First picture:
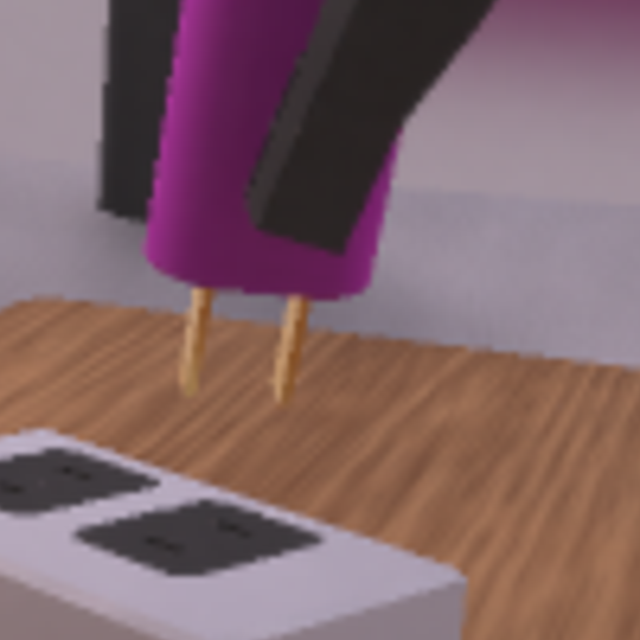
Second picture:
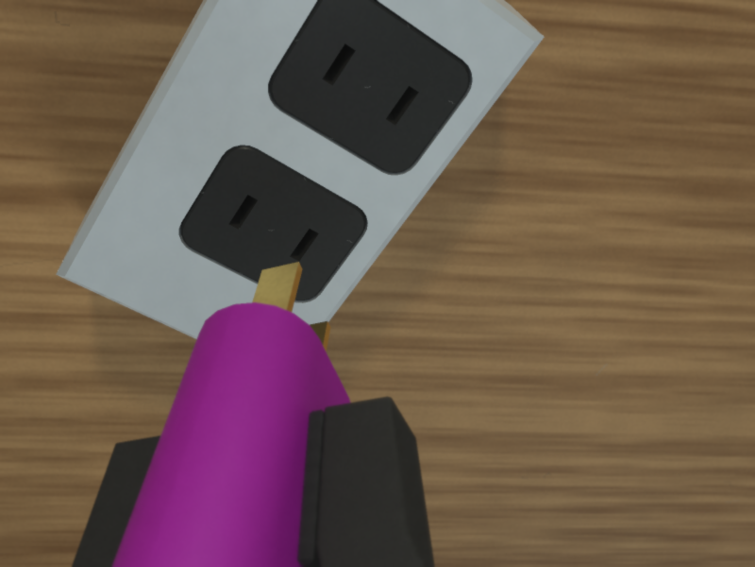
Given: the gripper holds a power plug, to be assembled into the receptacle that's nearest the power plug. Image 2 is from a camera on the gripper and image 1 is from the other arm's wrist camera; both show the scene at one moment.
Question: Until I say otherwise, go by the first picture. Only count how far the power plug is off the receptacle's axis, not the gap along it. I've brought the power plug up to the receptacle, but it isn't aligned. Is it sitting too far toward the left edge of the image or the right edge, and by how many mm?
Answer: The right edge, 3 mm
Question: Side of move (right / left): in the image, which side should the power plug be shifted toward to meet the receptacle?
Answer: Left
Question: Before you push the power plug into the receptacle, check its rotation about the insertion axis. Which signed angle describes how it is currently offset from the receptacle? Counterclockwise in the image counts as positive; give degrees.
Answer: -37°
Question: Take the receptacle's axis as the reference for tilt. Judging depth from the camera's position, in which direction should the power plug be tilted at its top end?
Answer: Away from the camera's position
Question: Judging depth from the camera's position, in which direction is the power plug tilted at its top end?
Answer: Toward the camera's position
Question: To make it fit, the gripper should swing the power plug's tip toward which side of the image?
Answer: Right
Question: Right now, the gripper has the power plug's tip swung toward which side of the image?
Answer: Left
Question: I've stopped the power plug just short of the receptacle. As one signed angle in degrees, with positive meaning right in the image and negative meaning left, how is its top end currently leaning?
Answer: 6°
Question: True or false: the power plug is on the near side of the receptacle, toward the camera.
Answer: False
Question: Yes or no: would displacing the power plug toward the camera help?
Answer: Yes
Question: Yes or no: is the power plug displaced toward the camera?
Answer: No
